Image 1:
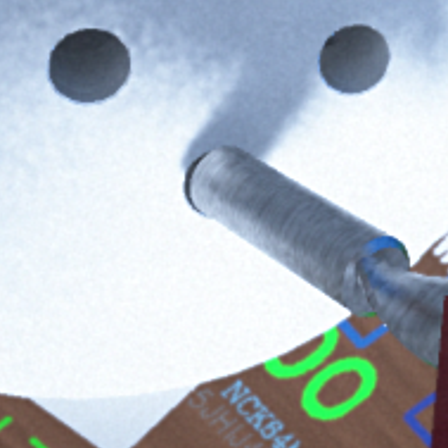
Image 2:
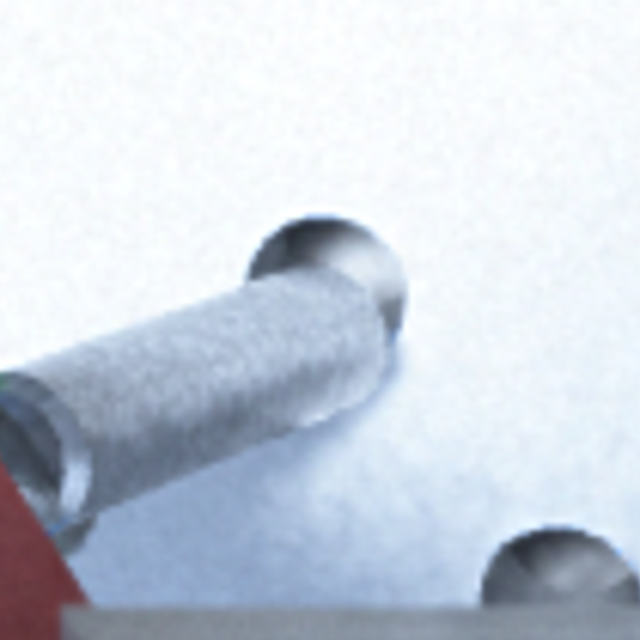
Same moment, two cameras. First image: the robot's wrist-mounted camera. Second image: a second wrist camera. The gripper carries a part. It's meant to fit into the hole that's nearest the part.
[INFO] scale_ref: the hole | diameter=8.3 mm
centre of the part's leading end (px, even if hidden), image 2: (326, 334)
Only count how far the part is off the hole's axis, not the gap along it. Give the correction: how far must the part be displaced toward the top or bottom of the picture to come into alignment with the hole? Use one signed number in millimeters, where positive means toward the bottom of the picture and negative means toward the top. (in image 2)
-1.8 mm
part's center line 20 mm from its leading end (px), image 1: (319, 241)
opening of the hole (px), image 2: (323, 292)
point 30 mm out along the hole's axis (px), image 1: (269, 324)
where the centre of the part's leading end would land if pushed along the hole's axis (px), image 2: (331, 326)
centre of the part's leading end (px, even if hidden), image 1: (219, 178)
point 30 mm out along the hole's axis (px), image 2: (241, 422)
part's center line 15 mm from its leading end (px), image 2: (179, 391)
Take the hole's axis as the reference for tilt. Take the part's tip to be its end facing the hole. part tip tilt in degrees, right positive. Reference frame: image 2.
21
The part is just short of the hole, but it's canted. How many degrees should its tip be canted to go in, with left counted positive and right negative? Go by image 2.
+21°
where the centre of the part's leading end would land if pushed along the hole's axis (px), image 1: (216, 170)
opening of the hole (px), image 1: (221, 184)
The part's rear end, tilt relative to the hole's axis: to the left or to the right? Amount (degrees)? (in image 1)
21° right
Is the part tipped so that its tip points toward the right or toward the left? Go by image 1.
Its tip points toward the left.
